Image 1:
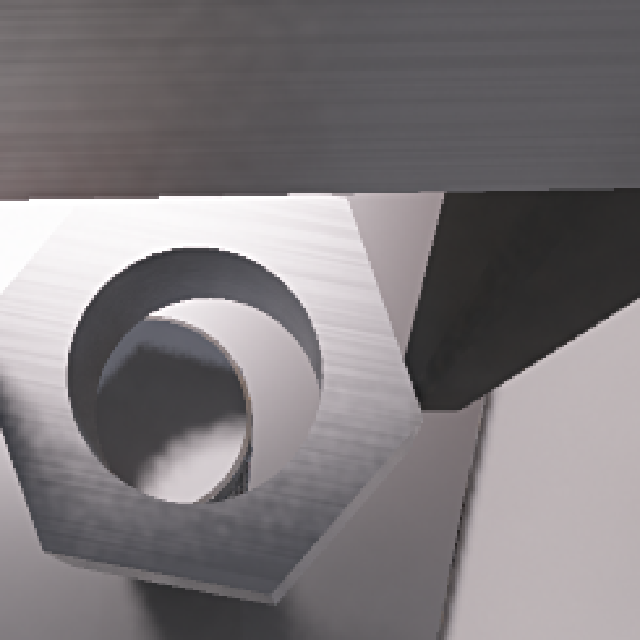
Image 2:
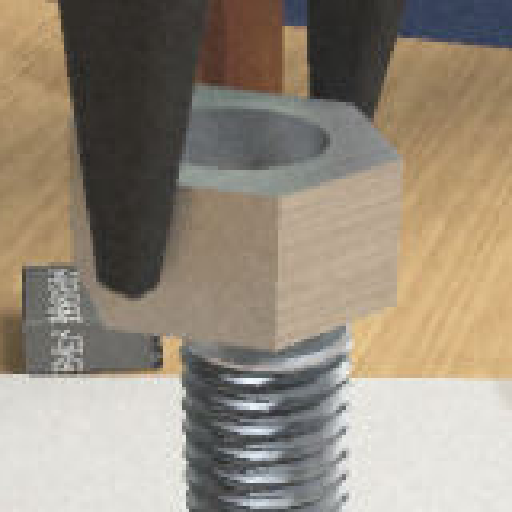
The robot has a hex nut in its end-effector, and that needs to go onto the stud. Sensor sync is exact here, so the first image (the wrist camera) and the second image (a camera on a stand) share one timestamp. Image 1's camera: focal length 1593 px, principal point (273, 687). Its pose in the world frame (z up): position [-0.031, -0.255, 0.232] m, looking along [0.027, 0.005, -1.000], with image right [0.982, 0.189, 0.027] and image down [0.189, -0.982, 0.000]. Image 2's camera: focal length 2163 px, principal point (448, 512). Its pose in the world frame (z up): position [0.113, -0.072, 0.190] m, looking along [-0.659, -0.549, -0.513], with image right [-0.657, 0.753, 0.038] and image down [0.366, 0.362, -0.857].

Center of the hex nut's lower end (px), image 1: (208, 411)
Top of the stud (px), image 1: (150, 416)
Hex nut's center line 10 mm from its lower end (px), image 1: (200, 391)
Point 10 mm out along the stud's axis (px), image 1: (144, 396)
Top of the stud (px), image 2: (266, 324)
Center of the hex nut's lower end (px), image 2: (232, 285)
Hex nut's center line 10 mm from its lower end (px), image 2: (233, 199)
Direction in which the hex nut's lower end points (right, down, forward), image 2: [-0.06, 0.88, 0.47]
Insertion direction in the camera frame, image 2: [-0.04, 0.86, 0.51]
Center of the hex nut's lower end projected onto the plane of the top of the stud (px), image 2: (232, 340)
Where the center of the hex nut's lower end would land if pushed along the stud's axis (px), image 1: (209, 424)
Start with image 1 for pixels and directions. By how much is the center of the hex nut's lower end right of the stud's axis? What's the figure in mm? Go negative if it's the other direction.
+5.5
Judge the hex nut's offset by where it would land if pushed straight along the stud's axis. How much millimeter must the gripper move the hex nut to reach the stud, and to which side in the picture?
5.5 mm to the left
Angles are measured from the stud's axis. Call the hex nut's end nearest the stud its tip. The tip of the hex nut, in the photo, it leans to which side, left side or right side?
right
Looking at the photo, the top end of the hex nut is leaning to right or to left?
left
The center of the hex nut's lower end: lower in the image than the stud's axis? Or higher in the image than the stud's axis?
Lower
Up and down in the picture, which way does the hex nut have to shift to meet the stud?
Up
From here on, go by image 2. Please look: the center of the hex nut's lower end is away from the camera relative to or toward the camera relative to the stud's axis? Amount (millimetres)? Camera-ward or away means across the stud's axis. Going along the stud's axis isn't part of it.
4.1 mm toward
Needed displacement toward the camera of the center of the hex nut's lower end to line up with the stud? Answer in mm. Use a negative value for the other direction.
-4.1
